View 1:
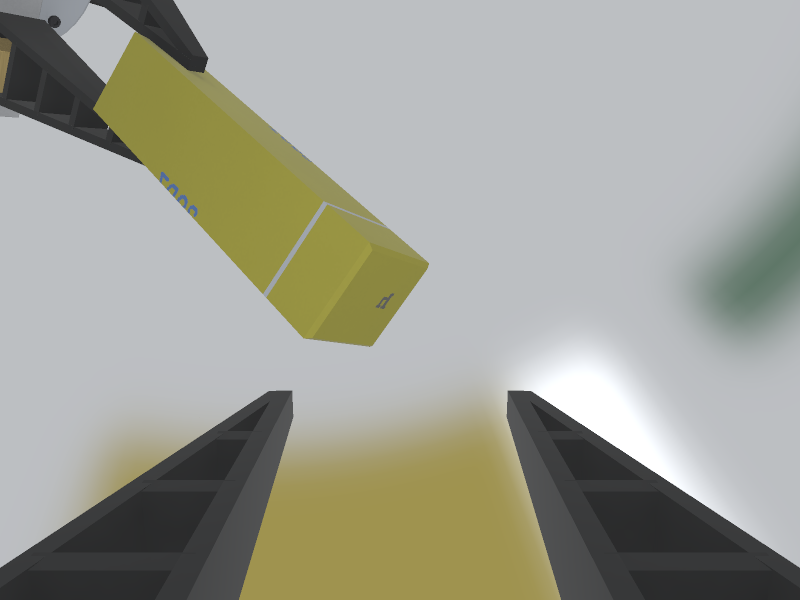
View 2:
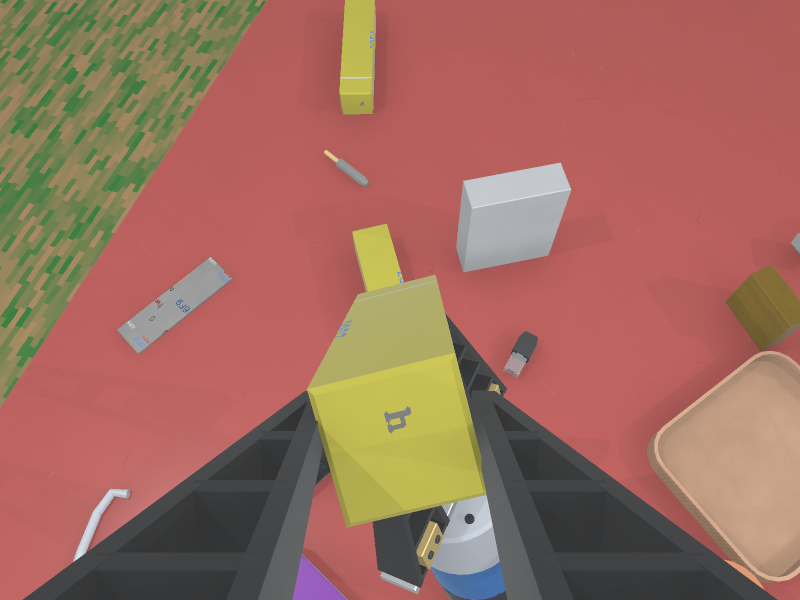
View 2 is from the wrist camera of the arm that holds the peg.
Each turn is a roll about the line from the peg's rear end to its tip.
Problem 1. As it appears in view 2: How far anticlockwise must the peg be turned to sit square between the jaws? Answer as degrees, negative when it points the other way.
-14

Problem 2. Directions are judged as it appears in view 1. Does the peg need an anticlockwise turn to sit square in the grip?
yes

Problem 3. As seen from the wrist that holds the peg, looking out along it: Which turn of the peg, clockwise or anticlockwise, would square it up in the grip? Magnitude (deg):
14 degrees clockwise

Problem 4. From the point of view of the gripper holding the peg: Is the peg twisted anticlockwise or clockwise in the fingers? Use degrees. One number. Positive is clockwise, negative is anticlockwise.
-14
